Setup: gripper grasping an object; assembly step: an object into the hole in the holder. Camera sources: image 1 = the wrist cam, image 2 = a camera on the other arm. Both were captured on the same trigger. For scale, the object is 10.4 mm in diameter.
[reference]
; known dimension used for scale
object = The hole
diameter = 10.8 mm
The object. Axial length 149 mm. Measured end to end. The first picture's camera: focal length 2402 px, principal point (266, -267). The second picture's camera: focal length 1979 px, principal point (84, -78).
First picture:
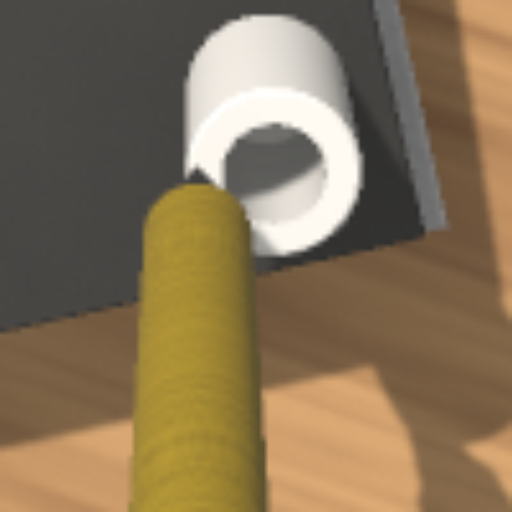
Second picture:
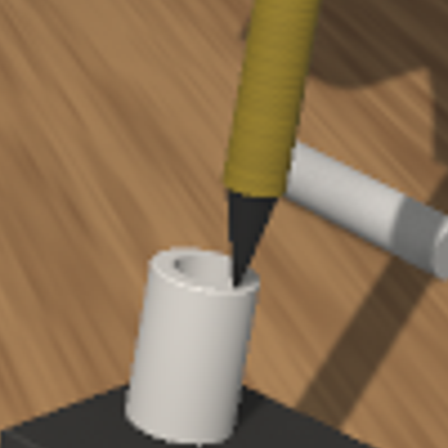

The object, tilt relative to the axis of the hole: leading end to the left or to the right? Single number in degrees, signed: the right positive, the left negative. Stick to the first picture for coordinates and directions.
0
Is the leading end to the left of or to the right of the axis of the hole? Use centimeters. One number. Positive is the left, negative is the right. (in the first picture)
0.8
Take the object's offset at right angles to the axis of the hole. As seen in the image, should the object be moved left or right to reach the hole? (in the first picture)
Right
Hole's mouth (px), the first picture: (274, 174)
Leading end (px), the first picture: (198, 171)
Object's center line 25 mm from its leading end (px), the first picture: (198, 267)
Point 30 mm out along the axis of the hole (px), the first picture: (285, 291)
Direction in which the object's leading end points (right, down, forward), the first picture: [-0.03, -0.17, 0.98]
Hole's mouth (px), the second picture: (205, 269)
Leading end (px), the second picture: (235, 287)
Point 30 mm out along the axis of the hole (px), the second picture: (237, 93)
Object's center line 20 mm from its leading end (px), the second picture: (257, 168)
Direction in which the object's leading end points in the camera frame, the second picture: [-0.15, 0.97, 0.20]
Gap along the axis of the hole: 0.0 cm
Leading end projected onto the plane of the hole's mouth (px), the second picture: (235, 288)
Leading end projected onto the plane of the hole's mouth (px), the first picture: (198, 171)
